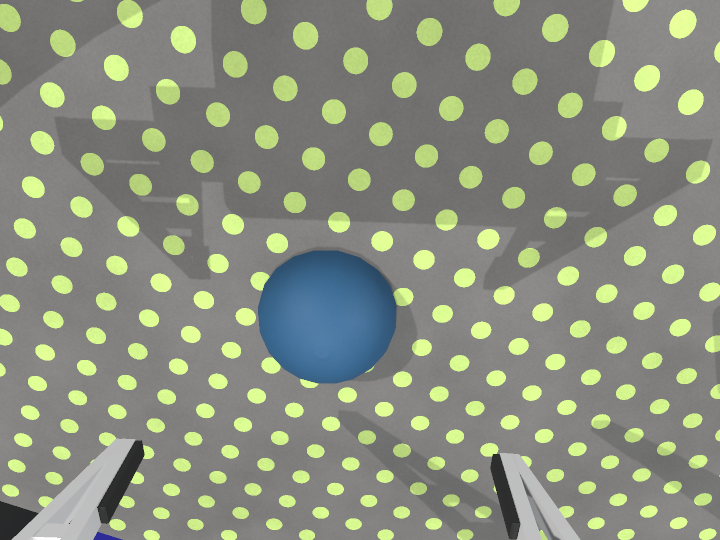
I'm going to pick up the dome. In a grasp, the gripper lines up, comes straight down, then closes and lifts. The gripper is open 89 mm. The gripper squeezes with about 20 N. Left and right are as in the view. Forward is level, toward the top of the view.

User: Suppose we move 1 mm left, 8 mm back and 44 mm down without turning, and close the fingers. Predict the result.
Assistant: It slips out as the fingers close.

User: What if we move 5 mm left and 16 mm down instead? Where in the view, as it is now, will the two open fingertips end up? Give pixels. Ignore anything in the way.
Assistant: (149, 407) and (463, 418)

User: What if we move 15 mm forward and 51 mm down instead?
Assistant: (196, 301) and (464, 311)

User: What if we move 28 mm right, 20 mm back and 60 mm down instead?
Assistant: (291, 373) and (528, 381)

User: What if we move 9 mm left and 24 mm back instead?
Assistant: (128, 513) and (450, 526)

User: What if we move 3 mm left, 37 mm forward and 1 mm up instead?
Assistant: (100, 324) and (496, 338)
